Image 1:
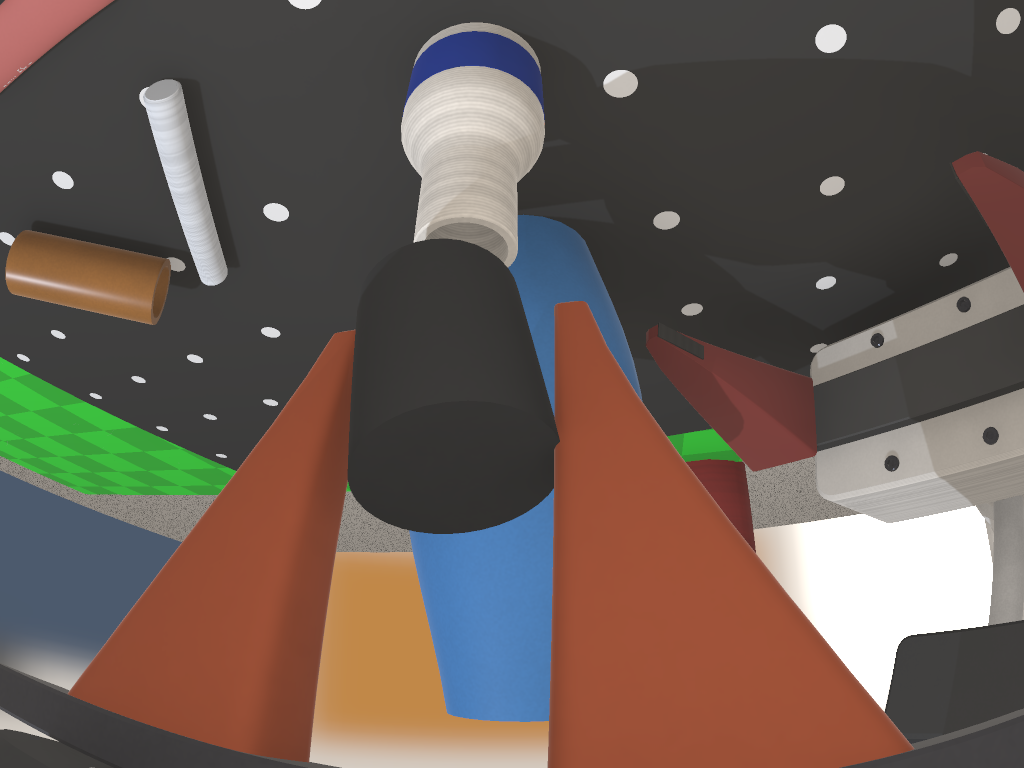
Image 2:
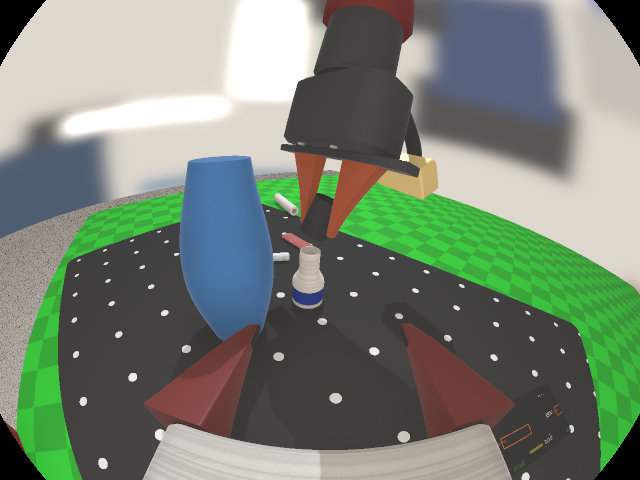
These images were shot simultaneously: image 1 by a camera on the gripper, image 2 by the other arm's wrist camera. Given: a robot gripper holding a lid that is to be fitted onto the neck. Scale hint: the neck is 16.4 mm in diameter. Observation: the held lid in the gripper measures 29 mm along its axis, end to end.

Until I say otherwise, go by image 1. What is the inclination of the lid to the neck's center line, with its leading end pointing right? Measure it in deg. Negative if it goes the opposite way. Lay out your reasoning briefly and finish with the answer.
Leading end at x=438, y=308
20 mm back along its center line: x=449, y=412
If it were straight, that would be at x=430, y=443
The difference has a component of 18.6 px right
At about 8.37 px/mm, that's 18.6 / 8.37 = 2.2 mm
Its rear end leans asin(2.2 / 20) = 6° that way, so its leading end points left
So: -6

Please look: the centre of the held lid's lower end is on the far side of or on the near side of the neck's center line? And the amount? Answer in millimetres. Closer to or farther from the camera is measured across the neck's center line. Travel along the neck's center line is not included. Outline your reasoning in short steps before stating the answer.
Image 1: leading end at x=438, y=308, neck at x=465, y=251
Image 2: leading end at x=313, y=233, neck at x=310, y=250
Let g be the gap along the axis, d the offset away from image 1's camera, and s the offset to the right in image 1
s ≈ -3.4 mm
In image 1 it looks 8.1 mm out along the axis: 0.77 g + 0.63 d + 0.02 s = 8.1
In image 2 it looks 1.6 mm across the axis (right is positive): -0.94 d + 0.35 s = 1.6
Solving: g = 13.0 mm, d = -3.0 mm
So: 3.0 mm to the near side

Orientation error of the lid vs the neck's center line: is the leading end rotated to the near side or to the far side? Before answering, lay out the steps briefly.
If it were straight, the lid would be seen about 56° from end-on
It's seen about 37° from end-on
Its rear end leans 56 - 37 = 19° to the near side, so its leading end points to the far side
So: Far side
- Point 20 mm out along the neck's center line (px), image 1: x=459, y=363
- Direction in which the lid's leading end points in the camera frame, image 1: [-0.15, -0.69, 0.70]
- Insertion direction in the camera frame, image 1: [0.00, -0.90, 0.44]
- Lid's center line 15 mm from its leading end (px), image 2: x=321, y=216
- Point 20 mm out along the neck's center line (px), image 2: x=311, y=226
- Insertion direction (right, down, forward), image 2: [-0.08, 0.90, 0.43]
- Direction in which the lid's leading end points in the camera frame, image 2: [-0.43, 0.82, 0.37]
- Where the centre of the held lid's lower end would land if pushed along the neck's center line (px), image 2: x=312, y=248
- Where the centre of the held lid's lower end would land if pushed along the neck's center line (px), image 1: x=444, y=237

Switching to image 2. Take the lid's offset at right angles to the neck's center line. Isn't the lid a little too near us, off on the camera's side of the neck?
No

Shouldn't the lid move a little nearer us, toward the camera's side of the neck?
Yes
